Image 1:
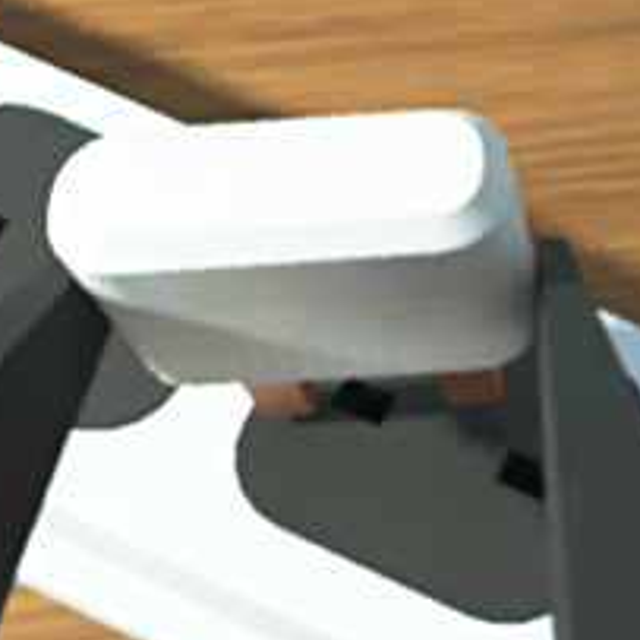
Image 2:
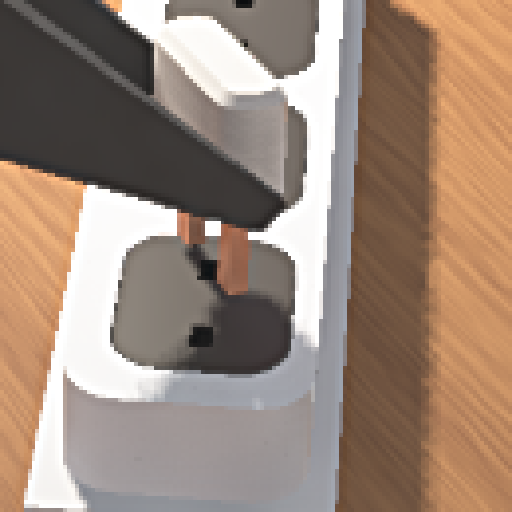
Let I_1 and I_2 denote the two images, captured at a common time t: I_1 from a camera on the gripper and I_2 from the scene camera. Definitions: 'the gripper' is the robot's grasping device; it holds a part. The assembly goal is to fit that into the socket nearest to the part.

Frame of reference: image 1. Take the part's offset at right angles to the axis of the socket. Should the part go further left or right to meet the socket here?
right

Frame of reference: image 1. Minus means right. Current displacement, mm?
6.4 mm

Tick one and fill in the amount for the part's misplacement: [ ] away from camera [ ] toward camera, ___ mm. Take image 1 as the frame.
Away from camera, 5.2 mm

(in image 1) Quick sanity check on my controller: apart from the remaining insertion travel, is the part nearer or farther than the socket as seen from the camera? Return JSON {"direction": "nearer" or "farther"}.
{"direction": "farther"}

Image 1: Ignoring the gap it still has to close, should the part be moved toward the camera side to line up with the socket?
Yes

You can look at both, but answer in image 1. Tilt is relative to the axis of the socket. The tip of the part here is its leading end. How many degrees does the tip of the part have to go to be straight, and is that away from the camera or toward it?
5°, away from the camera

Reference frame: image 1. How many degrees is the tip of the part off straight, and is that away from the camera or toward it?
5°, toward the camera

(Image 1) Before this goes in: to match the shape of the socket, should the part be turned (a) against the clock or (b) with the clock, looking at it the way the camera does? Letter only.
b

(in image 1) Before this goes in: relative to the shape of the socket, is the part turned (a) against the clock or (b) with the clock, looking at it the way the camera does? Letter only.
a

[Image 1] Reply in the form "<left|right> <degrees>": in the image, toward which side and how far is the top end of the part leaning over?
left 7

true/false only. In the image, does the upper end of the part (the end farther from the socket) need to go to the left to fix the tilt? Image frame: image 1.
false

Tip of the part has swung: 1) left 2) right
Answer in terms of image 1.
2
